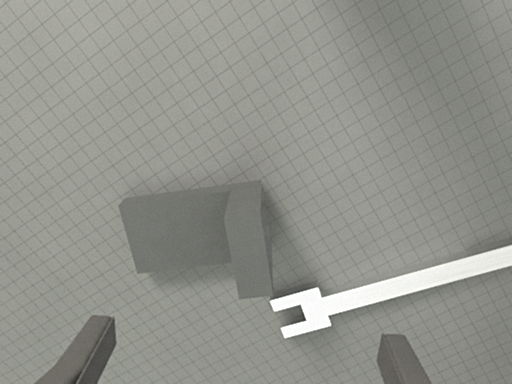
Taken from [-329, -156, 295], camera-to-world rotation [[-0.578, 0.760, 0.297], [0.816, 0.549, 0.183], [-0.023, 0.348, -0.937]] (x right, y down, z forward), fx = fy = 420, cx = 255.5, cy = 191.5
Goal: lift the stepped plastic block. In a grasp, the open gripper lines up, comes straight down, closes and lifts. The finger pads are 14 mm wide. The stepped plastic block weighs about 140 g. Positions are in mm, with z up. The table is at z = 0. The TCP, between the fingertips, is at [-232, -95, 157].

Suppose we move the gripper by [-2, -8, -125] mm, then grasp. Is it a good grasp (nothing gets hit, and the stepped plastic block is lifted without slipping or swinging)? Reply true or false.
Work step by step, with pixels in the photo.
Open fingertips: [169, 200] and [325, 210]
Their height above the table: 32 mm
Way in: clear.
The fingers overlap it by 33 mm from their tips.
Width at the pads: 24 mm
Once gripped, the pads press on it about 5° from head-on.
Weight: about 140 g
Center of mass: [218, 232], 34 mm horizontally from the middle of where it's gripped
The pads can hold that.
Answer: true
